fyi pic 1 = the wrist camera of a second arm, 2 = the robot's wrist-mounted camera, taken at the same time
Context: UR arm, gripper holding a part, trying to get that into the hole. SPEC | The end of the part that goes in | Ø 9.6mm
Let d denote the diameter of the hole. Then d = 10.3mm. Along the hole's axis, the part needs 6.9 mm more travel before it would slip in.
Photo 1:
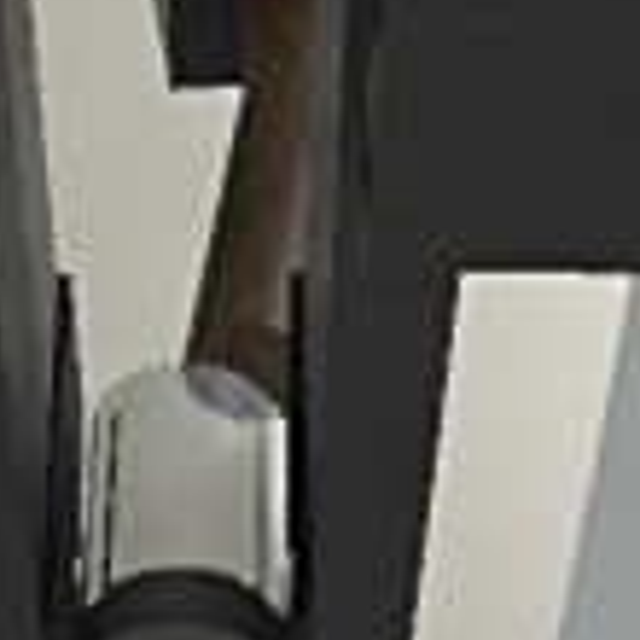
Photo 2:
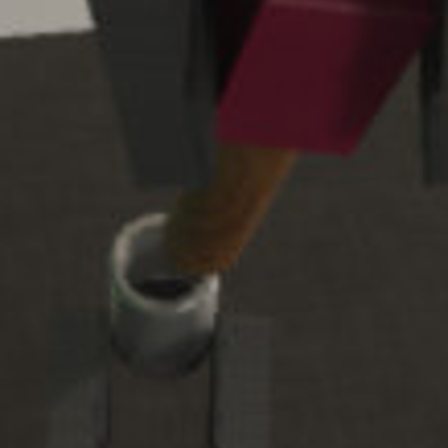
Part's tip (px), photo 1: (249, 373)
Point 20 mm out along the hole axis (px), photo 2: (166, 187)
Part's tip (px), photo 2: (202, 236)
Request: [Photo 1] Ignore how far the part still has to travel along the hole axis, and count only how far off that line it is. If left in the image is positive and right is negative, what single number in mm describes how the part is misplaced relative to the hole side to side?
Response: -4.2 mm
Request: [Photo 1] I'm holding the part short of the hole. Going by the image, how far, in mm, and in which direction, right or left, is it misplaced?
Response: 4.2 mm, right
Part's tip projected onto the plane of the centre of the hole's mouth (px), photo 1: (249, 438)
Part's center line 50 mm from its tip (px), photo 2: (297, 43)
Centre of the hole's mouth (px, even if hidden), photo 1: (186, 434)
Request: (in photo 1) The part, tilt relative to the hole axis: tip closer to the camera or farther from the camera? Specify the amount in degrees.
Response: Farther, 4°
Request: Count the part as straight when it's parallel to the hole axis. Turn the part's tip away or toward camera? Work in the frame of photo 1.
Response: toward
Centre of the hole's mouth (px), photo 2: (164, 262)
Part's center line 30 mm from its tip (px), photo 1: (299, 115)
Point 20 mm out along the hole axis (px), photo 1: (190, 257)
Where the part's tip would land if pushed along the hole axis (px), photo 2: (200, 260)
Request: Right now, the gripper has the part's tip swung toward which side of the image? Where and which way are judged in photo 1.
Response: Left
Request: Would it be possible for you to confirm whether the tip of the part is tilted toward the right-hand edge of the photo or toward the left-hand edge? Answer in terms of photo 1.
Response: It is tilted toward the left-hand edge.
